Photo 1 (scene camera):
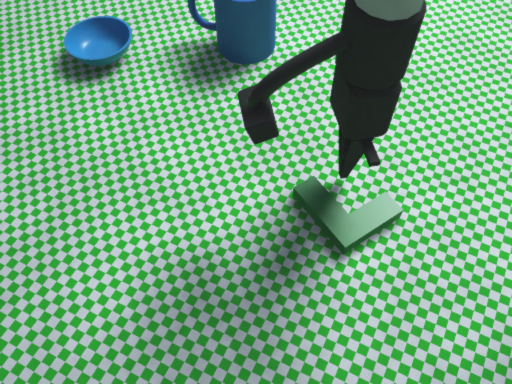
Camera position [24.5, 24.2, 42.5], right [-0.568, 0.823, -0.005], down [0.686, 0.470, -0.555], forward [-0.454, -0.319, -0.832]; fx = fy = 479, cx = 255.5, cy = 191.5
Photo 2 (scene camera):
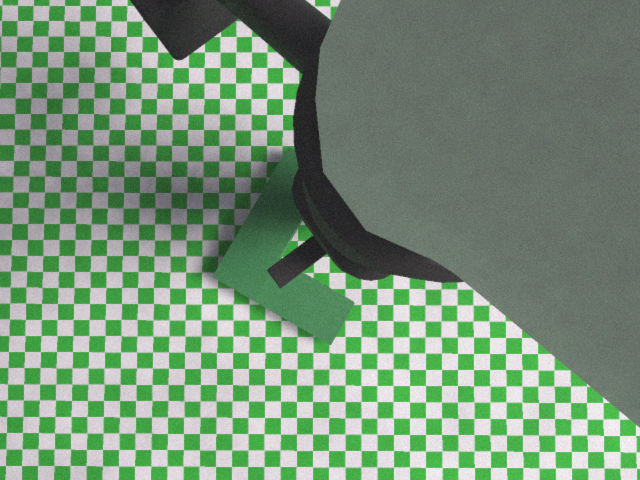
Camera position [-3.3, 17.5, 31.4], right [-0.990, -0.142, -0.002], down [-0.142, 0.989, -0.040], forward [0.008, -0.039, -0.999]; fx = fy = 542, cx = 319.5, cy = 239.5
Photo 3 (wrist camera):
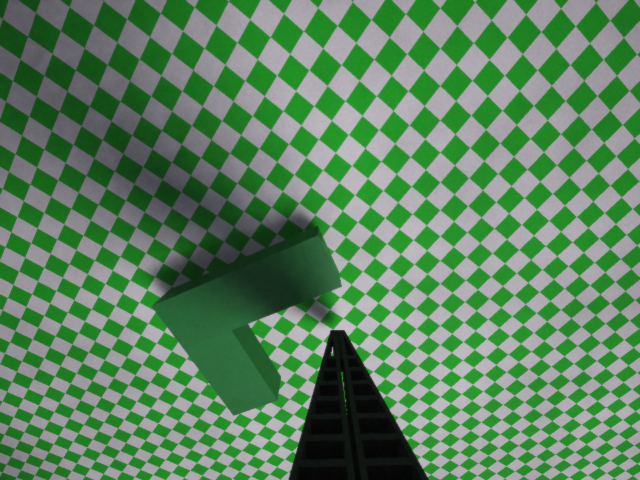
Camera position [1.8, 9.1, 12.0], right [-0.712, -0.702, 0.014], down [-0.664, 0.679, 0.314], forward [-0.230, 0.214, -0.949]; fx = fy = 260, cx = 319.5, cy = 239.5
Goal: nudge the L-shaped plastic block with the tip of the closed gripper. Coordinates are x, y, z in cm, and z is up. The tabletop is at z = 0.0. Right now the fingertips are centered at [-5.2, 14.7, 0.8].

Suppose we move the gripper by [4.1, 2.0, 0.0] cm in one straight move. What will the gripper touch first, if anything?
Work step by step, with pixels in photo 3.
Path of the gripper's tip: [337, 335] to [252, 312]
Height above the table: 0.8 cm to 0.8 cm
After 3.5 cm, a finger hits the L-shaped plastic block at [258, 319].
Answer: The L-shaped plastic block

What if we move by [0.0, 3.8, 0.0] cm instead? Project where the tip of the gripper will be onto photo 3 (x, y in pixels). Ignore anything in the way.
[287, 377]

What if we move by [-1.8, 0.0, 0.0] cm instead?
[360, 355]

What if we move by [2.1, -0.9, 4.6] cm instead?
[323, 375]

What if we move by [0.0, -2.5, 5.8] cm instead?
[415, 418]
